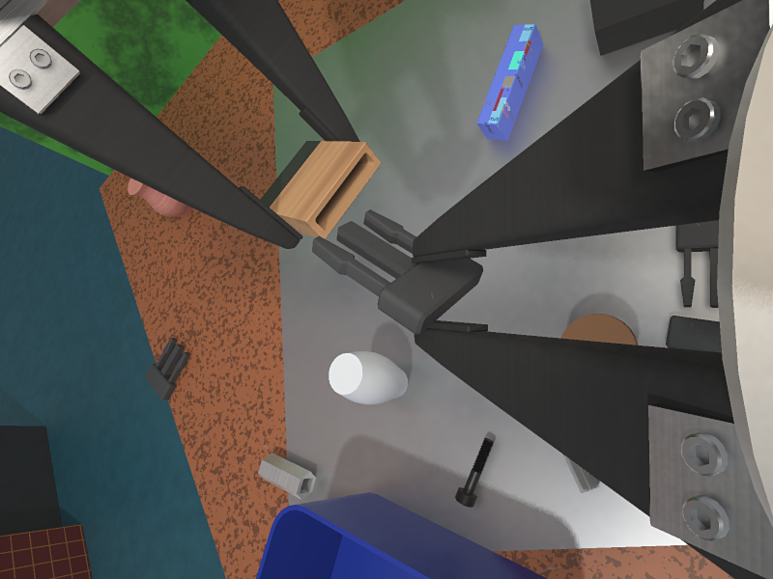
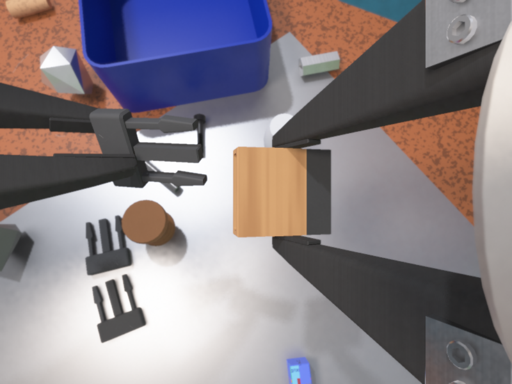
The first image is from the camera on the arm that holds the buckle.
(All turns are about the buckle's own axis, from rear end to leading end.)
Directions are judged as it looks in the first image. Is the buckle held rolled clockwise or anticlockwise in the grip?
Anticlockwise
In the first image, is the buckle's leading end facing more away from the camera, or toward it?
Away
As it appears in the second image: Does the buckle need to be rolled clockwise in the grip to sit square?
No
